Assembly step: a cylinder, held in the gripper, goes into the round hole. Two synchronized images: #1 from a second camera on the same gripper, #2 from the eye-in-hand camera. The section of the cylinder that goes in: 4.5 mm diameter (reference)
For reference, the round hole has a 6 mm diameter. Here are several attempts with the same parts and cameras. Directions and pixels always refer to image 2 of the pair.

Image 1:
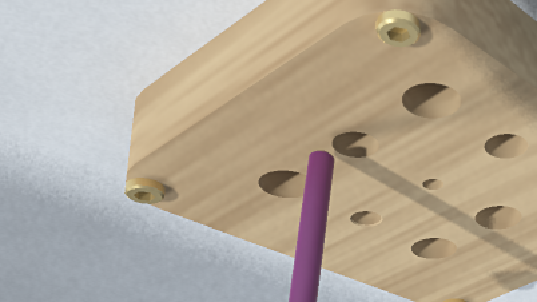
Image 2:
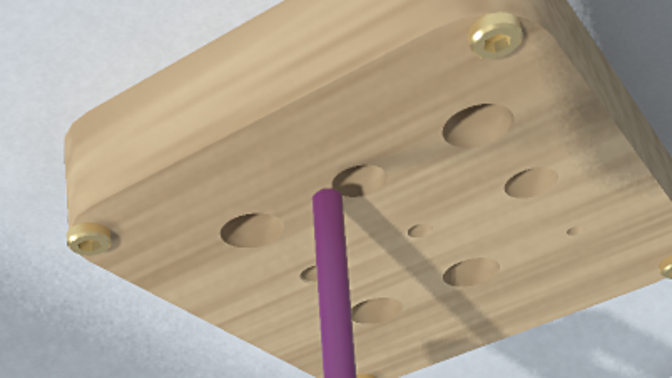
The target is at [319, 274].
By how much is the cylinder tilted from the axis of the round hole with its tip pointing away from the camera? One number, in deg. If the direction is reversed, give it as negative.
3

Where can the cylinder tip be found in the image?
[327, 193]

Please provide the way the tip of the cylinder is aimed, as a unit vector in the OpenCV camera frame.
[-0.06, -0.90, 0.44]

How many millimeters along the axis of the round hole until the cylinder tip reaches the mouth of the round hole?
3.0 mm

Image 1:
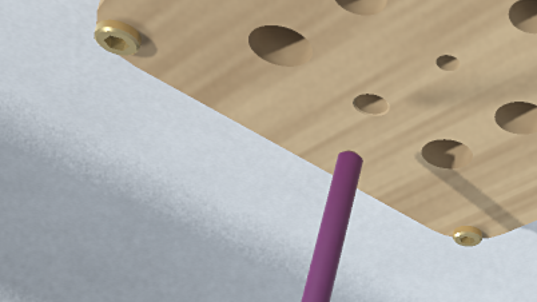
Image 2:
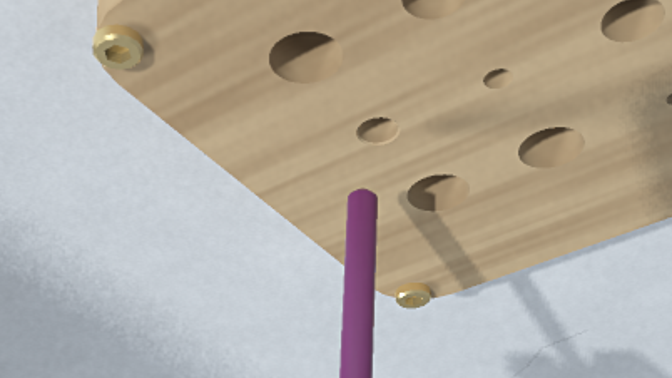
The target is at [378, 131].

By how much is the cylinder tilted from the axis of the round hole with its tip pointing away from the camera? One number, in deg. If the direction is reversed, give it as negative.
1

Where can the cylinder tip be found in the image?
[362, 194]

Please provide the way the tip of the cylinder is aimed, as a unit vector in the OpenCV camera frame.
[0.05, -0.89, 0.45]

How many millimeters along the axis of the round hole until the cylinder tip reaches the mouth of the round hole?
10.5 mm

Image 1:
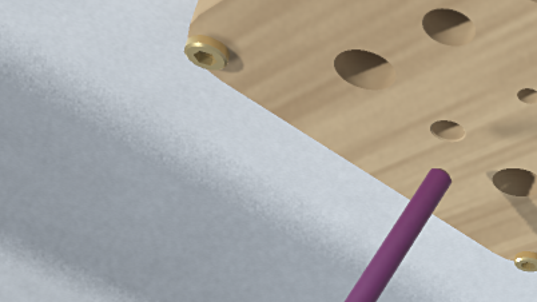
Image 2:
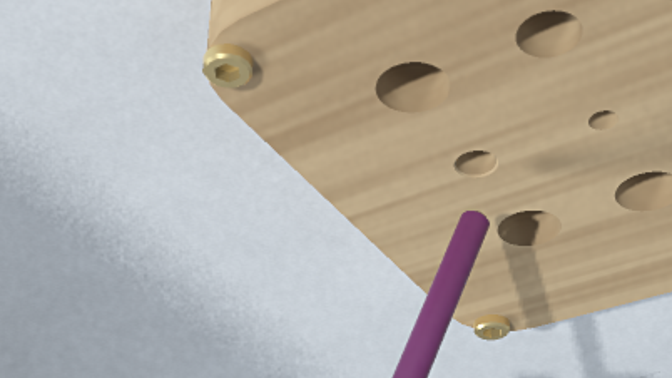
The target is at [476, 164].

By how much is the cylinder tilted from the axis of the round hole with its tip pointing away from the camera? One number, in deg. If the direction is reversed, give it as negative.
5

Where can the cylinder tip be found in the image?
[476, 216]

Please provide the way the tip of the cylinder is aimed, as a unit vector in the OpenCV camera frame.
[0.38, -0.81, 0.45]

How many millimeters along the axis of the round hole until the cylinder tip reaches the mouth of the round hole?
8.6 mm

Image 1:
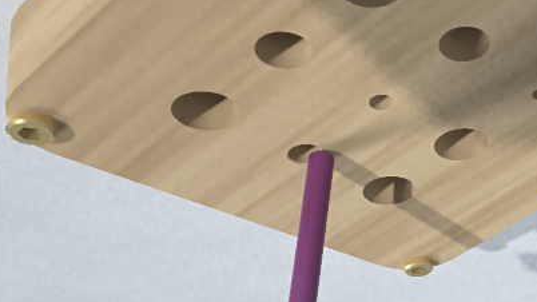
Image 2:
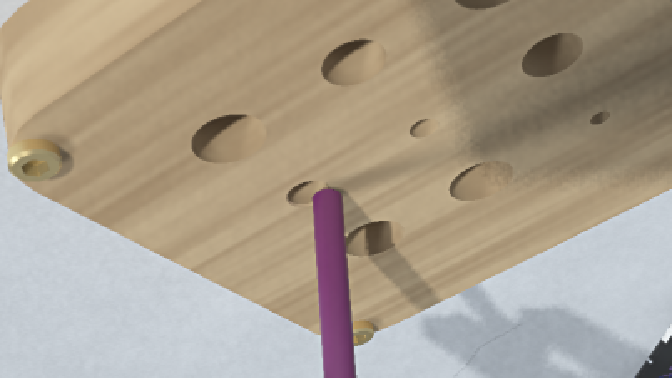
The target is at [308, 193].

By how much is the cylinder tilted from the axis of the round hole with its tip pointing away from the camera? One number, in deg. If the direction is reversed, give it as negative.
3

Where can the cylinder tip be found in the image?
[327, 193]

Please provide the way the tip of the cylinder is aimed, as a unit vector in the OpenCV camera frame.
[-0.06, -0.90, 0.44]

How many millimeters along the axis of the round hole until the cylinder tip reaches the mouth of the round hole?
0.4 mm
